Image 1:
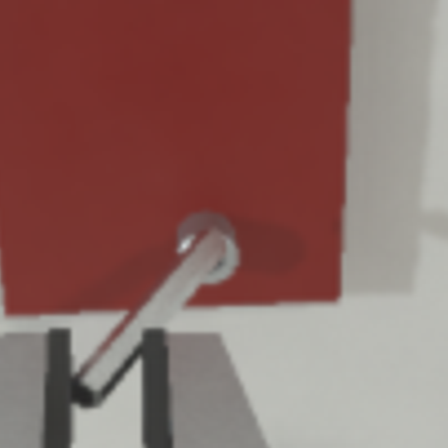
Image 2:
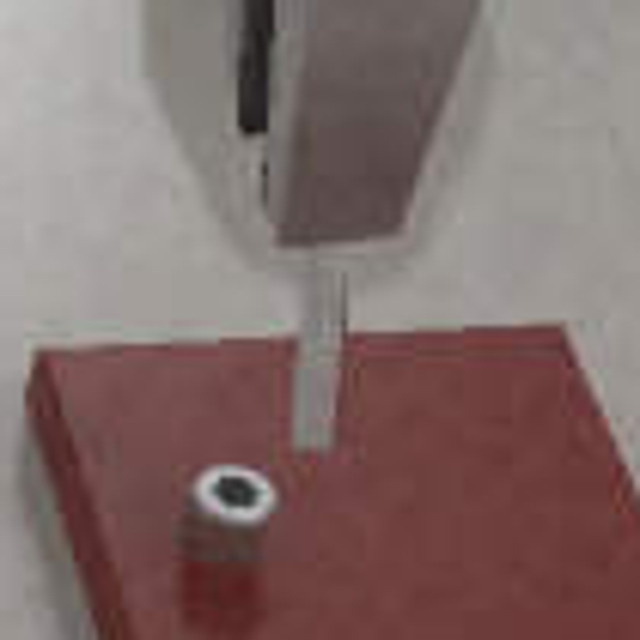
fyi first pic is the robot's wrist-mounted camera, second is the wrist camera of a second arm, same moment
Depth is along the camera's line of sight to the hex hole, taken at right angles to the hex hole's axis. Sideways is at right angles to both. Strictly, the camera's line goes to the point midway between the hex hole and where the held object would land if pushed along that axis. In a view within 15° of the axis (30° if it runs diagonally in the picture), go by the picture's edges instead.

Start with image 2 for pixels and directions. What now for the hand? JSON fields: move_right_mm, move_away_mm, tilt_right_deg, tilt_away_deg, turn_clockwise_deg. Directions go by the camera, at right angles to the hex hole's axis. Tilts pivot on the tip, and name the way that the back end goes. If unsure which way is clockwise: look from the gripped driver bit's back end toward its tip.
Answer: {"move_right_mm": -5.1, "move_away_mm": -2.1, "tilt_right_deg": 13, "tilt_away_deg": -24, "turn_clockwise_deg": -3}
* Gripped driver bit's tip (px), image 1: (213, 240)
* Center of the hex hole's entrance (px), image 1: (208, 259)
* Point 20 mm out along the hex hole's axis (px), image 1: (220, 346)
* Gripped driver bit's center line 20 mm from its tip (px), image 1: (139, 327)
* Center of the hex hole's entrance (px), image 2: (236, 492)
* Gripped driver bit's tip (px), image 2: (314, 446)
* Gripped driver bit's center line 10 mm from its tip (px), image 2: (322, 334)
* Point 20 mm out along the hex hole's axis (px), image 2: (290, 320)
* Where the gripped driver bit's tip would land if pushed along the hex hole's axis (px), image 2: (298, 492)
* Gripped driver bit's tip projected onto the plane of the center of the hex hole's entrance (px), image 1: (210, 219)
